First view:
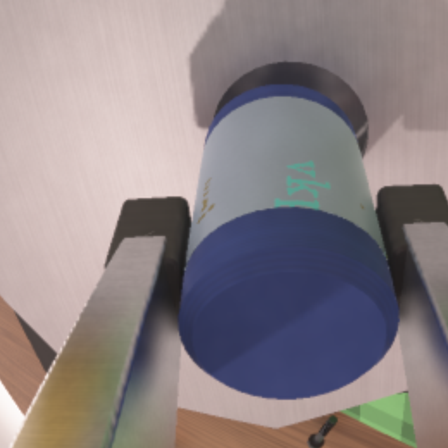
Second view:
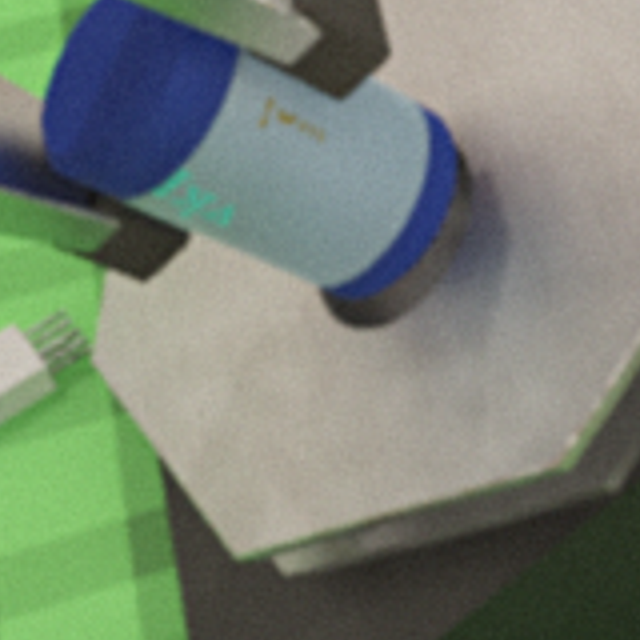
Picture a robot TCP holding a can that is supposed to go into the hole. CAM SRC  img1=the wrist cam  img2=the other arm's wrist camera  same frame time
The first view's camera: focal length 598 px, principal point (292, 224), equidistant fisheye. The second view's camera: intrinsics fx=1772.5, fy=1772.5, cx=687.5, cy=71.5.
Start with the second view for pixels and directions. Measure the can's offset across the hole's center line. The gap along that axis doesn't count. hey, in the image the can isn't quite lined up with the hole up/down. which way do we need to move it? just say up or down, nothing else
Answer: down
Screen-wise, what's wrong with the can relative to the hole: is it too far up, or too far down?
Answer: It's too far up on the screen.
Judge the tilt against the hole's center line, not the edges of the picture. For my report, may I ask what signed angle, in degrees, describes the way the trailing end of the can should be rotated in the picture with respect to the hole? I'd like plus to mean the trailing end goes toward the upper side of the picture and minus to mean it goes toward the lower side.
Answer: +1.7°
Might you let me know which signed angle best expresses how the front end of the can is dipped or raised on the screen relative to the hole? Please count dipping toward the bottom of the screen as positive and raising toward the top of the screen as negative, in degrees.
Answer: -1.7°
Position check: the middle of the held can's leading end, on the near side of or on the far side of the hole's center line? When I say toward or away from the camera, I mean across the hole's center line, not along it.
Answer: far side
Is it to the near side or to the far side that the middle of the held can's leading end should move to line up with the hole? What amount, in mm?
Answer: near side, 0.8 mm
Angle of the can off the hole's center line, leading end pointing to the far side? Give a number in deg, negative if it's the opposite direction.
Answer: -3.3
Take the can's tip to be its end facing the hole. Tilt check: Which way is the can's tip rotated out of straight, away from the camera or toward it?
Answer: The tip is rotated 3.3° toward the camera.
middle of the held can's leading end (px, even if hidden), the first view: (280, 148)
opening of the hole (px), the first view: (290, 134)
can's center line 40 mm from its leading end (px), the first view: (287, 300)
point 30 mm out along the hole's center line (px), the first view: (286, 230)
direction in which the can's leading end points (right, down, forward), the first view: [-0.04, -0.61, 0.79]
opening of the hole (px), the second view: (392, 229)
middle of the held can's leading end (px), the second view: (393, 206)
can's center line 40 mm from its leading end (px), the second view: (154, 87)
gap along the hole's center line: 1.1 mm
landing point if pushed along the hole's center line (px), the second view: (399, 209)
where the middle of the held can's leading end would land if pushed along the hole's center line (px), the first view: (280, 145)
